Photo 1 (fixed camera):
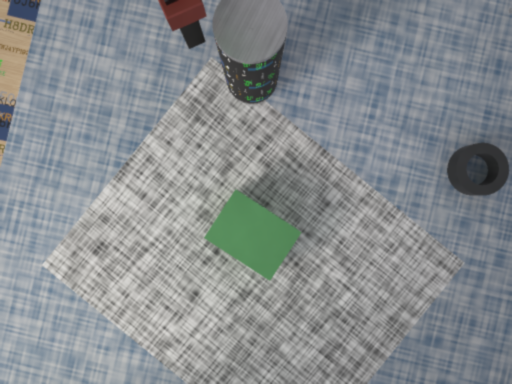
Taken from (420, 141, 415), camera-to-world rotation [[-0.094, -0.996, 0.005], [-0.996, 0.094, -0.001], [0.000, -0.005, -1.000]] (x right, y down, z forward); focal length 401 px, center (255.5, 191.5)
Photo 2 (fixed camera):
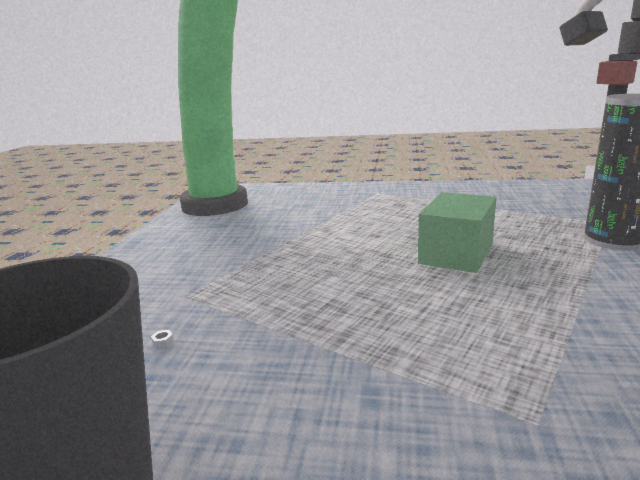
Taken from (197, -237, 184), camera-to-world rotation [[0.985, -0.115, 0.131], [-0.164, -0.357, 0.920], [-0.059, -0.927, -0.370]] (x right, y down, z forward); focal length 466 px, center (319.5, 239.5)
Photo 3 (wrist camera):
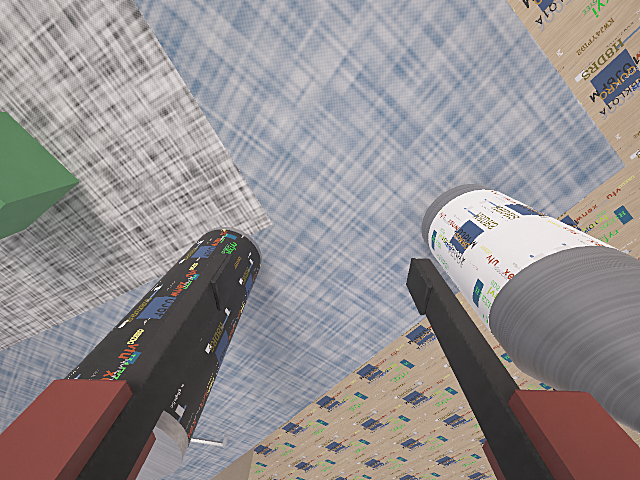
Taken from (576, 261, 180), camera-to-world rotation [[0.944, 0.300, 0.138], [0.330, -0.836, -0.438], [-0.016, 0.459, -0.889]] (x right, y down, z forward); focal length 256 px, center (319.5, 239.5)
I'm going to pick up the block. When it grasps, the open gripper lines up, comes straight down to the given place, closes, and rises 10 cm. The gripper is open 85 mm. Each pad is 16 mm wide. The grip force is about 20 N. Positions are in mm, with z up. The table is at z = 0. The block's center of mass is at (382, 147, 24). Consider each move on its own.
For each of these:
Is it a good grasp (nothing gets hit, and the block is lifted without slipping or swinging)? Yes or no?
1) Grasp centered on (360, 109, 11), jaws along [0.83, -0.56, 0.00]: No
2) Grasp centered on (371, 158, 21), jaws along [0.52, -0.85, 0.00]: No
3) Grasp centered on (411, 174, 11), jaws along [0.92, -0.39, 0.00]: No
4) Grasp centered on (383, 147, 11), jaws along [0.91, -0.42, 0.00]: Yes
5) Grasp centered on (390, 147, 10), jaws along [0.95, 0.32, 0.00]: No
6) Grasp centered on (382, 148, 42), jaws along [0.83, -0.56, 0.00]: Yes
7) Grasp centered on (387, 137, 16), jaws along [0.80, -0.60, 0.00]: Yes
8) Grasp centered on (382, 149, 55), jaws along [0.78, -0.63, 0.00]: No
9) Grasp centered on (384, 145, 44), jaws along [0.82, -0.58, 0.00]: Yes
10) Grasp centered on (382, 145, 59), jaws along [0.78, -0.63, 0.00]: No
